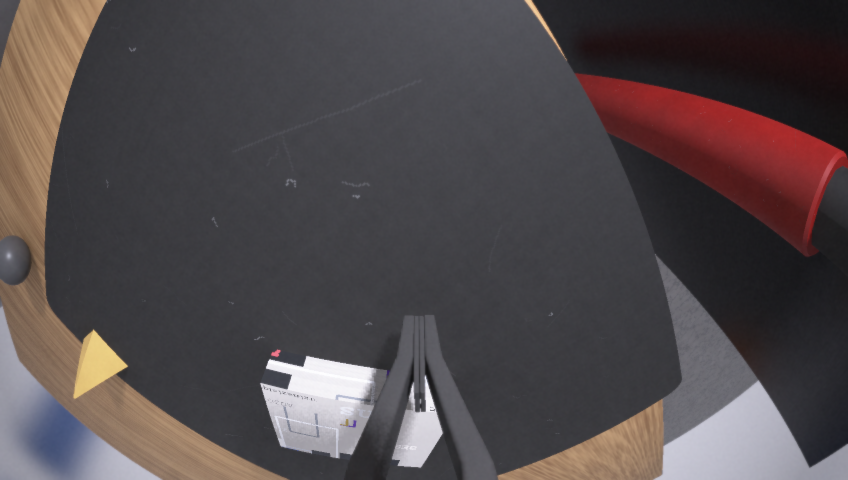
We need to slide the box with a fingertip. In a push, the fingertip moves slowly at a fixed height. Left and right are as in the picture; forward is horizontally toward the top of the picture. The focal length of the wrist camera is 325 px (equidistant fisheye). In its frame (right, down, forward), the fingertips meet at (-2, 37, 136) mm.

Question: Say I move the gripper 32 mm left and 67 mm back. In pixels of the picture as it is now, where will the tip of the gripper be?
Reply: (365, 405)

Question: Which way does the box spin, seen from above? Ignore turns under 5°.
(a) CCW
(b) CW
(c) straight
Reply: c
